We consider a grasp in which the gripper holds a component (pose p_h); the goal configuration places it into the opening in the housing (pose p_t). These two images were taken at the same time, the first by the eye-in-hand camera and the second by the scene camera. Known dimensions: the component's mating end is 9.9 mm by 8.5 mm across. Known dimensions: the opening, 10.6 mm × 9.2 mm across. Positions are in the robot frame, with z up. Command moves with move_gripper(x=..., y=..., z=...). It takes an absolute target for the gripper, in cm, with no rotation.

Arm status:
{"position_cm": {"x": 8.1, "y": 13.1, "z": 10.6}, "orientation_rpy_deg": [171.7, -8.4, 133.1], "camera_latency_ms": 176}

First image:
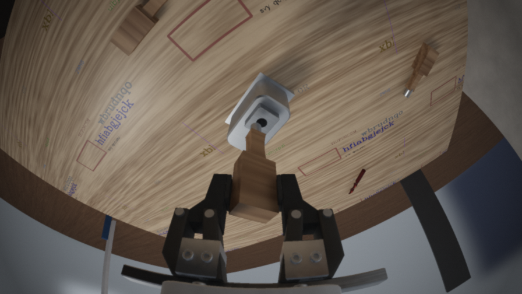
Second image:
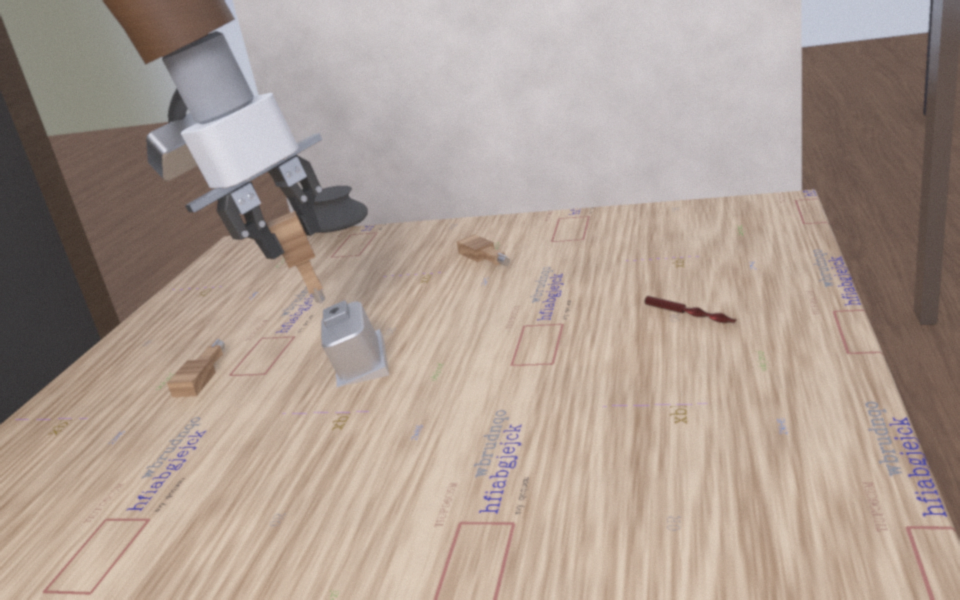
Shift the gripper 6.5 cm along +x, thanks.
move_gripper(x=14.6, y=13.1, z=10.6)
